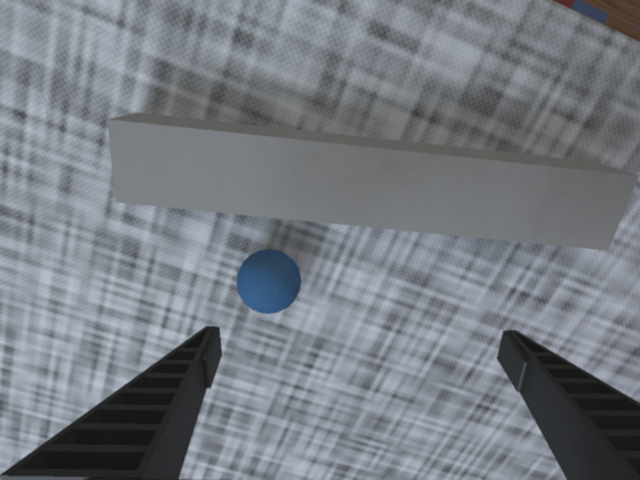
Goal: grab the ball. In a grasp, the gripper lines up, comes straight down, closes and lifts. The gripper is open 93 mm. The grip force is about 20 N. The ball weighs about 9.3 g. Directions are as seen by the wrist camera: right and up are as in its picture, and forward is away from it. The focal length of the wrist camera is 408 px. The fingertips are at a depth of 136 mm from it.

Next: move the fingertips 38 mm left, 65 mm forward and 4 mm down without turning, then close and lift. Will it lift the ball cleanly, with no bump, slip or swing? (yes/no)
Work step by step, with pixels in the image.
Open fingertips: (175, 316) and (363, 318)
Their height above the table: 18 mm
Way in: clear.
The fingers overlap it by 5 mm from their tips.
They meet a corner or a slope.
That's too steep for friction to hold.
Answer: no

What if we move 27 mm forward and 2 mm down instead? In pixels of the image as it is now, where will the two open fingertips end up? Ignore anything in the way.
(237, 328) and (469, 332)

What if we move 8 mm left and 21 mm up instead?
(197, 276) and (475, 280)
